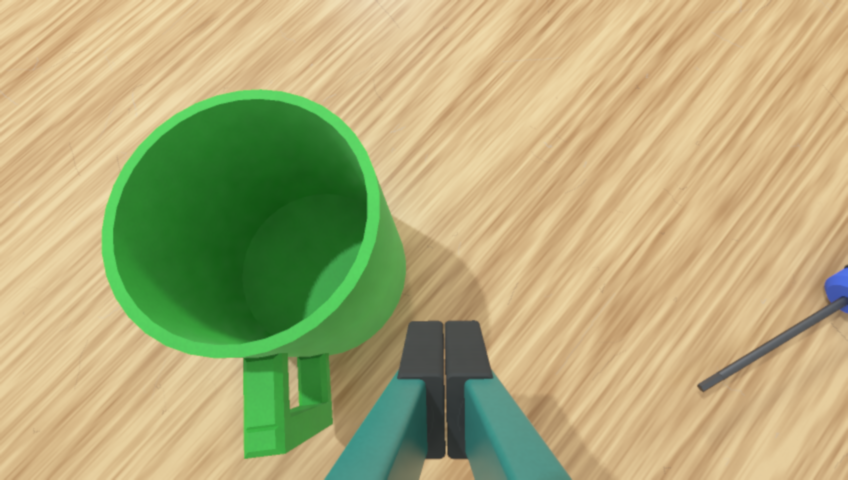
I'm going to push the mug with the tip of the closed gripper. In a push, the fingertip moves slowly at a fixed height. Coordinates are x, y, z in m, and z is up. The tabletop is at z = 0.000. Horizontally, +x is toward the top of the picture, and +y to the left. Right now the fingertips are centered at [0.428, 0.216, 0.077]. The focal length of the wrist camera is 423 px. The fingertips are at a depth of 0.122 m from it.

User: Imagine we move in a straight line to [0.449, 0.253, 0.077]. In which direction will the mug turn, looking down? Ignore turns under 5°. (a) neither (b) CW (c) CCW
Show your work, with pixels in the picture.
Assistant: The push goes from [444, 353] to [323, 280].
In the picture, it goes mostly left.
The center of mass is at [297, 266]. Projected to the push's height, it's at [255, 240].
The push's line passes through the center of mass.
Pushing left, through the center of mass, slides it with almost no turn.
Answer: a

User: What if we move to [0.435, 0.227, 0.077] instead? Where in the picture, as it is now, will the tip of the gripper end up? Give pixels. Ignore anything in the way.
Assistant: [407, 328]

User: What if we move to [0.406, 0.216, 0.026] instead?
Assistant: [445, 410]

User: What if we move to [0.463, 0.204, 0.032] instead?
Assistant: [472, 264]

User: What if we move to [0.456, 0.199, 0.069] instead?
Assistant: [495, 263]

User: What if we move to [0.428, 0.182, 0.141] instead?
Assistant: [687, 352]

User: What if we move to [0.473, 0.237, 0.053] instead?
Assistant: [386, 228]

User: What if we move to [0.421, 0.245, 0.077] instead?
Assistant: [344, 378]

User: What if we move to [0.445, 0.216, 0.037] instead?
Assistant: [443, 307]
